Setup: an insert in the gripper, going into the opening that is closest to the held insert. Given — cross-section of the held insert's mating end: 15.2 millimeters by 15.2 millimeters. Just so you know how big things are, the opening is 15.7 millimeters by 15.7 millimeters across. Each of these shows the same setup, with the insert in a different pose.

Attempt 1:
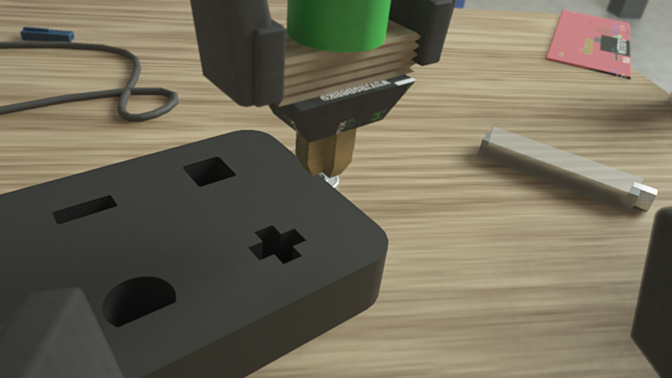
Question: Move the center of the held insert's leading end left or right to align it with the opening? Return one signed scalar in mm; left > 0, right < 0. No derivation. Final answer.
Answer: 11.3

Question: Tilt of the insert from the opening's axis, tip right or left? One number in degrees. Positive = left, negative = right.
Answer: 0.0

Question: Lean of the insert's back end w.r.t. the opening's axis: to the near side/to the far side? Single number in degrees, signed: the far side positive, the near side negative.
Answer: 0.0

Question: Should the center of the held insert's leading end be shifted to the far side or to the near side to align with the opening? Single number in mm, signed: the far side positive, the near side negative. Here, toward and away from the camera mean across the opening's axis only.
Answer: -5.9

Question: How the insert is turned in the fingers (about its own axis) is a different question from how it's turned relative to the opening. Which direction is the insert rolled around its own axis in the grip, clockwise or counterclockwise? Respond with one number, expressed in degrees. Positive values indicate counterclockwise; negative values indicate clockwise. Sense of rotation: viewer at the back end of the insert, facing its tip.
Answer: 0.0
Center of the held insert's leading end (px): (323, 167)
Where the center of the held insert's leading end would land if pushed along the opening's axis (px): (317, 232)

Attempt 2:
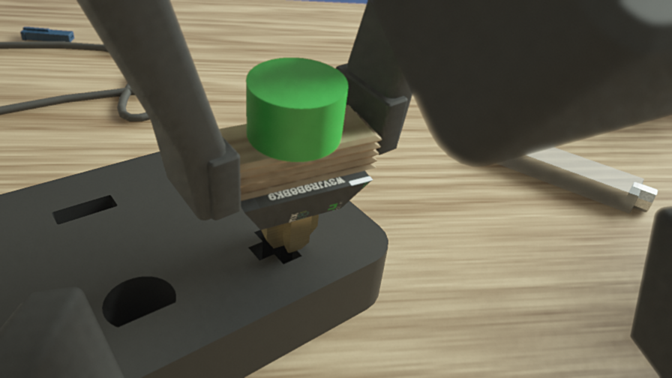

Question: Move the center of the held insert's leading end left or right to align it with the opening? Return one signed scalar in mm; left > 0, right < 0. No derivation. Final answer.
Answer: 2.8

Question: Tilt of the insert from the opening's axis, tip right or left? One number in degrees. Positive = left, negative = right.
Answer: 0.5

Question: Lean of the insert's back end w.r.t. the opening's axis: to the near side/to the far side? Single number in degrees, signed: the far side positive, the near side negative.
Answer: -5.0

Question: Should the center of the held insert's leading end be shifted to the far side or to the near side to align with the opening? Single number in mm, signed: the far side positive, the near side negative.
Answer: -1.1

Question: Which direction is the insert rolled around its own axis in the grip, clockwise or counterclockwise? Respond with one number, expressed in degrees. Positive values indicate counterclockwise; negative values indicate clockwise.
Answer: -10.4
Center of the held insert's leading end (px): (287, 238)
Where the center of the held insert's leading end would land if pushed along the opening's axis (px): (287, 241)

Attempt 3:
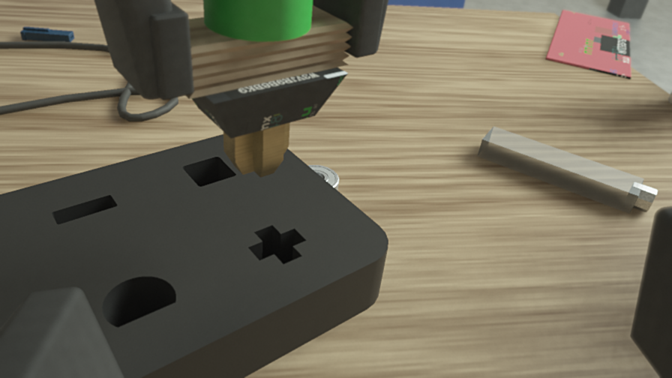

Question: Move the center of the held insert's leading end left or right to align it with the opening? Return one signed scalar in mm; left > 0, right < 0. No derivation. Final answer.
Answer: -5.9

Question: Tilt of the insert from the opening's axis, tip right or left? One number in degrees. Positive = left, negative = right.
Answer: 0.4

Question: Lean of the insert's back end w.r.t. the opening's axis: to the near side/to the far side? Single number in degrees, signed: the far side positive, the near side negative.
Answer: 0.4

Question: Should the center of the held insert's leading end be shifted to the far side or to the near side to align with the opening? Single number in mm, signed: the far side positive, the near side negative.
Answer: -0.6

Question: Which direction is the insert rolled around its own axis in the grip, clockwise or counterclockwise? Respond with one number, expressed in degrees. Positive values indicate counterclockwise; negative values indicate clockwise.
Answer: 0.0
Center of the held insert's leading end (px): (256, 165)
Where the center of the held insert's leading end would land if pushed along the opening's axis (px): (256, 242)

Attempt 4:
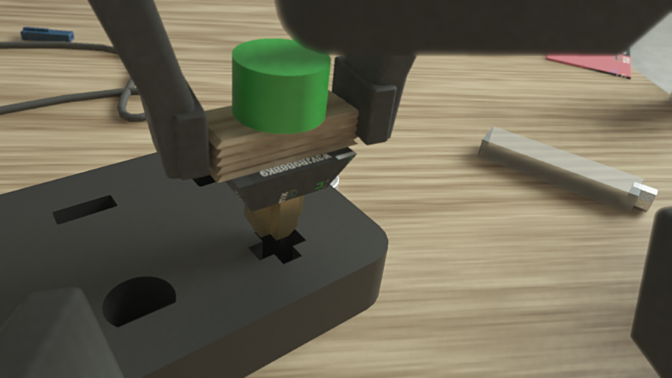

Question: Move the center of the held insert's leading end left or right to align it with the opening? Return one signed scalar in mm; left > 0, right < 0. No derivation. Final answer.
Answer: -1.5

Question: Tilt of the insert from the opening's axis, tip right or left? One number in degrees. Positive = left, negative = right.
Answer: 1.2

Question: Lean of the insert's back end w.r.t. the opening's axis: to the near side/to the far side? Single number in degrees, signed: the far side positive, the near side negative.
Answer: 0.9

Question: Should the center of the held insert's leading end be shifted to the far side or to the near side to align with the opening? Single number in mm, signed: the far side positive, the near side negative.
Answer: -2.3

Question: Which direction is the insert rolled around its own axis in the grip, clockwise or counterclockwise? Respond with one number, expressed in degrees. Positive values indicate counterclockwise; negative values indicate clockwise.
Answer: 9.1
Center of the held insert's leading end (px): (273, 227)
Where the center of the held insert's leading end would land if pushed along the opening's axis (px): (272, 238)

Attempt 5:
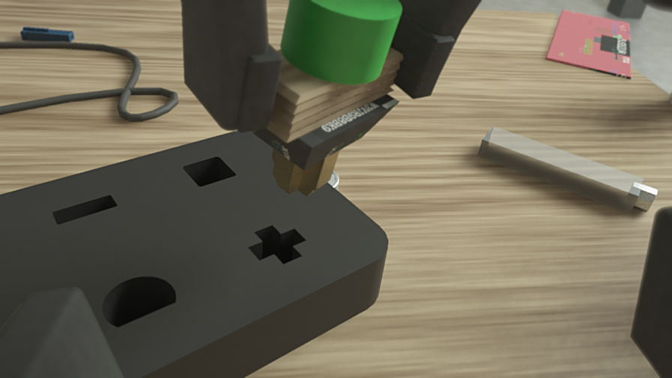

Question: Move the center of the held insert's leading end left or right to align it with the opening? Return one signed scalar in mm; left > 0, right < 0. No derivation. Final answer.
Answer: 4.4

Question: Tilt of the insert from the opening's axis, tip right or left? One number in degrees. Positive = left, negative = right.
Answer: 9.2

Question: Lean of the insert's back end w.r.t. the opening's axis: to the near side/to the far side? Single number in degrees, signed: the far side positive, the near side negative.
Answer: -4.7

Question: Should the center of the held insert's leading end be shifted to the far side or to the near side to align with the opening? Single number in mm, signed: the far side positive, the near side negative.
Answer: 0.3

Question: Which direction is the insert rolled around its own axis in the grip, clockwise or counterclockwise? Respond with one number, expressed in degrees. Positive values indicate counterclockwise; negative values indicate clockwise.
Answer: 14.7
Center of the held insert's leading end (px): (296, 182)
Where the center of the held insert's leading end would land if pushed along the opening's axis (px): (293, 245)

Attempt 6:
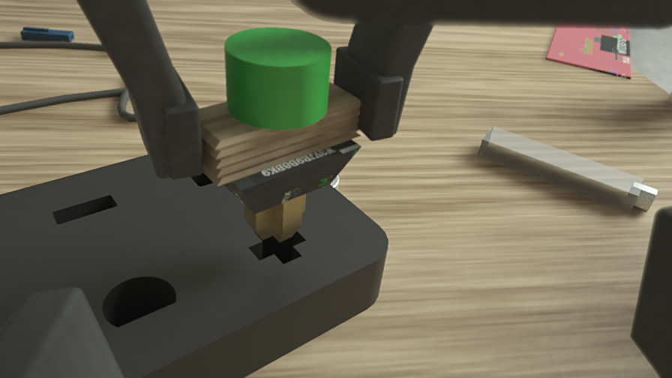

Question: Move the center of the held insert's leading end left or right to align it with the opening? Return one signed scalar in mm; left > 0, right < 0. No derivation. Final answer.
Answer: -0.9

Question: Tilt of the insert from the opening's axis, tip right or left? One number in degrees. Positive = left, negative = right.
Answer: -0.3

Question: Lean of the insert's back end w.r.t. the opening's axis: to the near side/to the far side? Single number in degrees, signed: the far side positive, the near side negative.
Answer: 0.3

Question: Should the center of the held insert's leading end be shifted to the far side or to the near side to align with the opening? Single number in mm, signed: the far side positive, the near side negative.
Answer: 4.2

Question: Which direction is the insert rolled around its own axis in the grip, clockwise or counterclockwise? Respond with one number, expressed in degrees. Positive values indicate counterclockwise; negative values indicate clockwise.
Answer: 12.3
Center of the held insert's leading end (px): (274, 229)
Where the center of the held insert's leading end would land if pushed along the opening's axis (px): (274, 253)
